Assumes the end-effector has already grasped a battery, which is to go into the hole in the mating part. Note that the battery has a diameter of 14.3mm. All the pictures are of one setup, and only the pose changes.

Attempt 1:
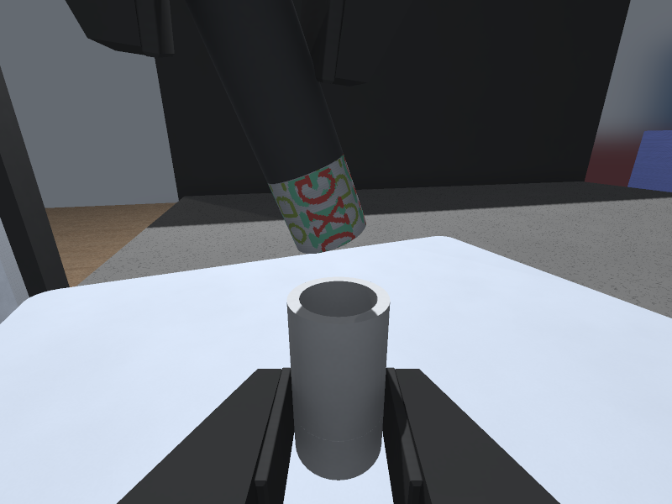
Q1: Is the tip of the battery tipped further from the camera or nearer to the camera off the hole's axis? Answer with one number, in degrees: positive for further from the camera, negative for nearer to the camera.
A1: 7
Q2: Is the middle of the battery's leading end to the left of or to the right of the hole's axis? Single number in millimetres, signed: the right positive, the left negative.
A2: -1
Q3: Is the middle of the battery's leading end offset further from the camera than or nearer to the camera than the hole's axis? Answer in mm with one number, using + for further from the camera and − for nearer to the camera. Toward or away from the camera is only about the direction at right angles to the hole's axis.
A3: 3

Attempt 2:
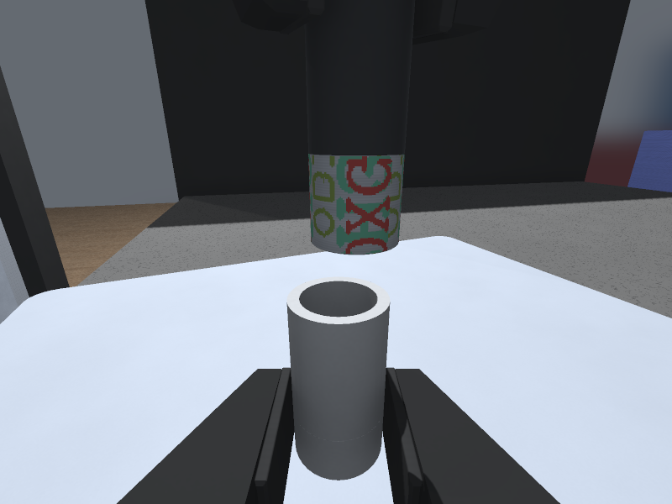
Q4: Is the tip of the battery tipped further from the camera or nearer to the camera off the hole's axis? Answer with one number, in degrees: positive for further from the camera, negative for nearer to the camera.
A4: 0
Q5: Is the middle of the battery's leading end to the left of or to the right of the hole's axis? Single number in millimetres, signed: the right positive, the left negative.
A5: 3
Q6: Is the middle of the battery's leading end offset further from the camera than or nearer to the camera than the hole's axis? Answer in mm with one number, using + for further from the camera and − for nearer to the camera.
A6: -7

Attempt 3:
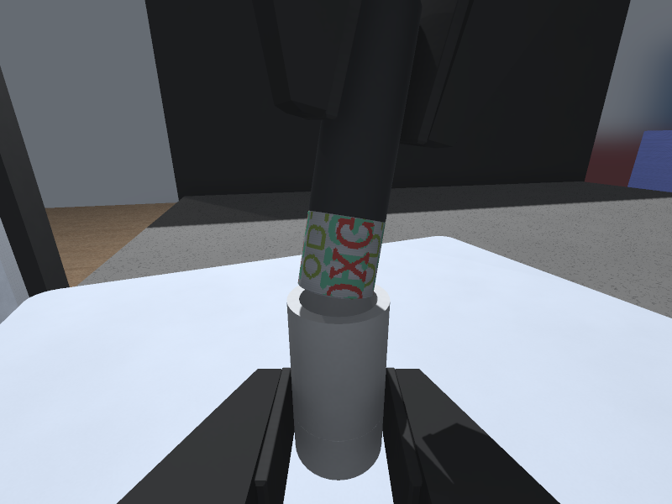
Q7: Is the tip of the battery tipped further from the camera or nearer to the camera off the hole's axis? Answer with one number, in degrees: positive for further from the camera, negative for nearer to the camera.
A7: -13
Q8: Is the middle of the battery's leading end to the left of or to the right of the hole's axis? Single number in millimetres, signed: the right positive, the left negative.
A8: -1
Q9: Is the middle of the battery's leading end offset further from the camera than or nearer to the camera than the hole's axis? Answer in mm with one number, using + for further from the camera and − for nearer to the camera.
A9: -3

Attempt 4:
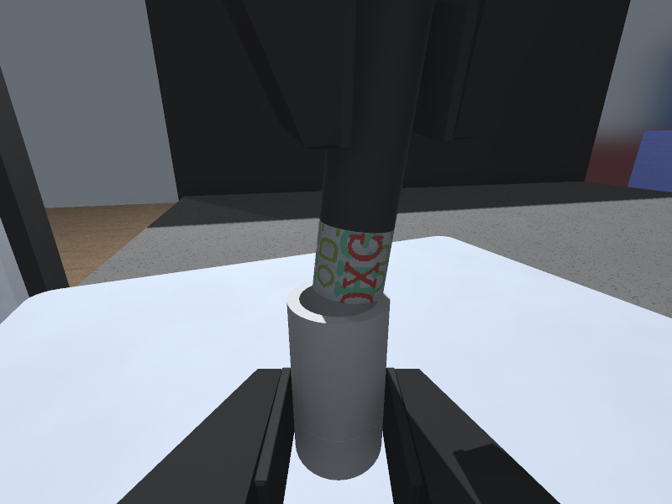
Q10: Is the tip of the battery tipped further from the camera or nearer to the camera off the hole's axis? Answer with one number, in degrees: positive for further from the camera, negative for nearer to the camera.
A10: -2
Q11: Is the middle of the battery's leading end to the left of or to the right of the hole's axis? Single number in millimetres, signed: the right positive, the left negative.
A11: 2
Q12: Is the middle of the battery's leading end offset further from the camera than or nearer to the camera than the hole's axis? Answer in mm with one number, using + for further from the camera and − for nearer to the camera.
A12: 1

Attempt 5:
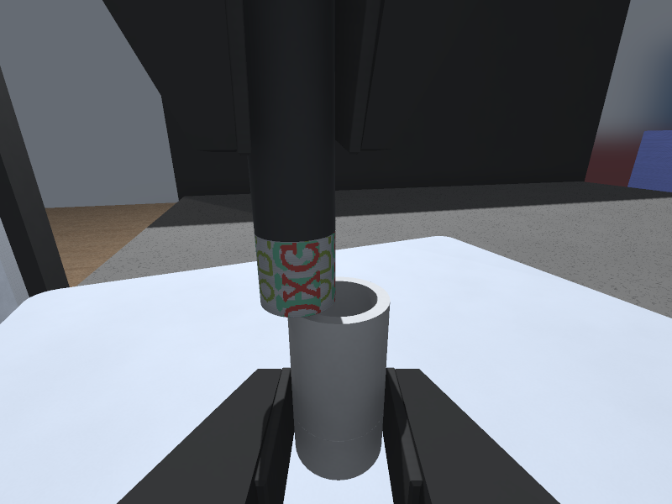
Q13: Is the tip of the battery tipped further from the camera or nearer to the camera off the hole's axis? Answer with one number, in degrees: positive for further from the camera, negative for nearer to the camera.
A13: 0
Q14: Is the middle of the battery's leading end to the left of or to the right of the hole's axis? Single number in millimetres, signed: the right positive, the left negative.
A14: -8
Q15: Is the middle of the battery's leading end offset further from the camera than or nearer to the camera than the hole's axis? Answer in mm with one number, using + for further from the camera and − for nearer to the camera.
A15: -2

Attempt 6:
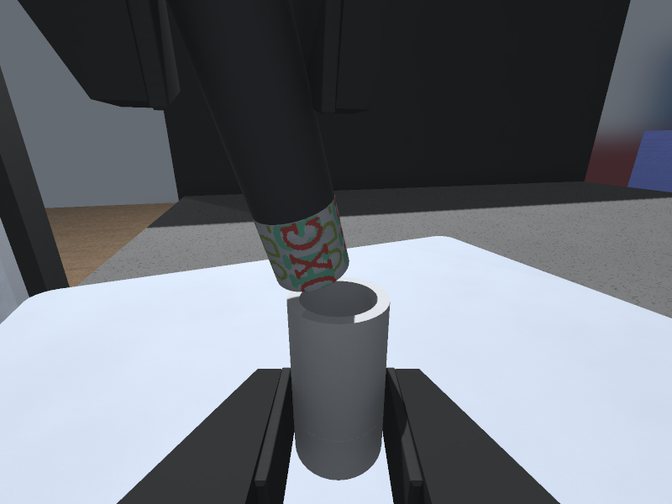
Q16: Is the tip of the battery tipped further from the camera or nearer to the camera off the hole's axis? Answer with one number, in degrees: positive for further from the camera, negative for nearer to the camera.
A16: 14
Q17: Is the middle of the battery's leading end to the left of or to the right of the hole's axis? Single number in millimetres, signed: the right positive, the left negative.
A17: -5
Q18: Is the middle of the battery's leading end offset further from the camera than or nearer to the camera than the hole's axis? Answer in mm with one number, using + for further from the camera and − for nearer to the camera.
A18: 0

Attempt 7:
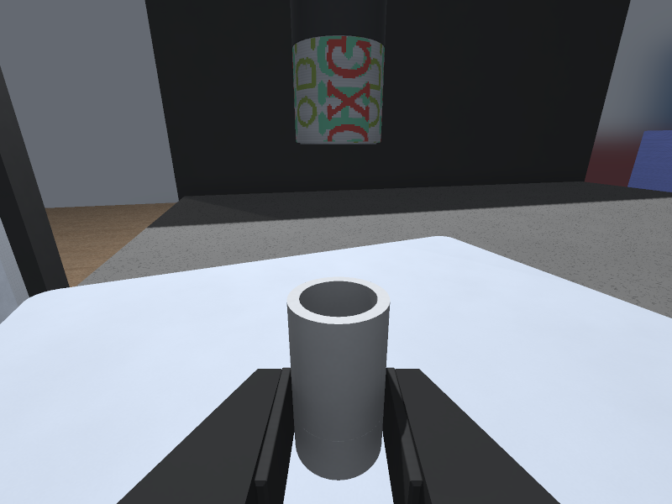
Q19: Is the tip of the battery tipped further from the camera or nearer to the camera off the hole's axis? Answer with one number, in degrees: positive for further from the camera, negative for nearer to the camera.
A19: 0
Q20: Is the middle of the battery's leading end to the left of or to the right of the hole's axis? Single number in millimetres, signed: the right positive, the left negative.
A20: 0
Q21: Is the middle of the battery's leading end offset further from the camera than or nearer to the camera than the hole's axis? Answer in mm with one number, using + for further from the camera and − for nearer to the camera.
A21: 0

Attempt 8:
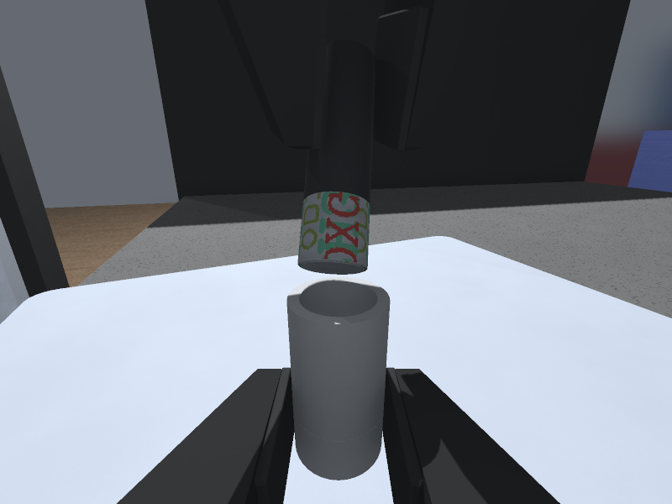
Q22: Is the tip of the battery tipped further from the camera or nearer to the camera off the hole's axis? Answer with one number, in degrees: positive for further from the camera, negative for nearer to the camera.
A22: -33
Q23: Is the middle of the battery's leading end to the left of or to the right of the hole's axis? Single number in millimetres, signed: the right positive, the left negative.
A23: -1
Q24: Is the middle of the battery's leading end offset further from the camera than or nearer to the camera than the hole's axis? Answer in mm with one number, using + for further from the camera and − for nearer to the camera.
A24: 3
